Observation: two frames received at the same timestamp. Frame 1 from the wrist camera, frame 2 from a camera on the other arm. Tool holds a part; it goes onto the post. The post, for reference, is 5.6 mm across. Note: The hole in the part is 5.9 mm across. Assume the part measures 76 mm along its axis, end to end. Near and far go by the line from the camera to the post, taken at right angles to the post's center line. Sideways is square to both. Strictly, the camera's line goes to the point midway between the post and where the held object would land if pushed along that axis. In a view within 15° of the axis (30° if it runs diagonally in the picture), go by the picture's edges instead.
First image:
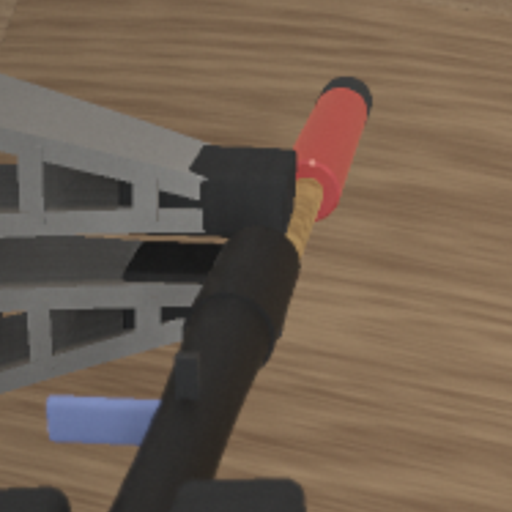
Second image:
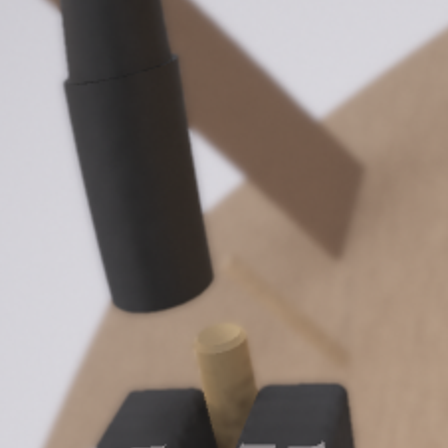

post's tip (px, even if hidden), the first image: (271, 279)
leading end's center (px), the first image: (259, 263)
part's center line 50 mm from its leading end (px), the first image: (173, 471)
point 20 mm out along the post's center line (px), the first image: (245, 343)
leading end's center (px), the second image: (163, 289)
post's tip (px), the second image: (218, 333)
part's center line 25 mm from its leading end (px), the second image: (115, 34)
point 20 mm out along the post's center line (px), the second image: (182, 141)
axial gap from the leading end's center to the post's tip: 5.7 mm
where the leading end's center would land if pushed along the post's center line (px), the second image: (175, 339)
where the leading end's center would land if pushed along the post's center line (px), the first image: (266, 247)

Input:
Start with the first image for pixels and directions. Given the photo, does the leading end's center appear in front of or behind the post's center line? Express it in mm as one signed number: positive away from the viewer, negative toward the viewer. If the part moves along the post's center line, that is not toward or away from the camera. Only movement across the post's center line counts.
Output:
-4.0

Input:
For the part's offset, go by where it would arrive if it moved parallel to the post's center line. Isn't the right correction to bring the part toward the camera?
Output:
No

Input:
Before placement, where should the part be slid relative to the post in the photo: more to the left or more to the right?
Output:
It should be slid more to the right.
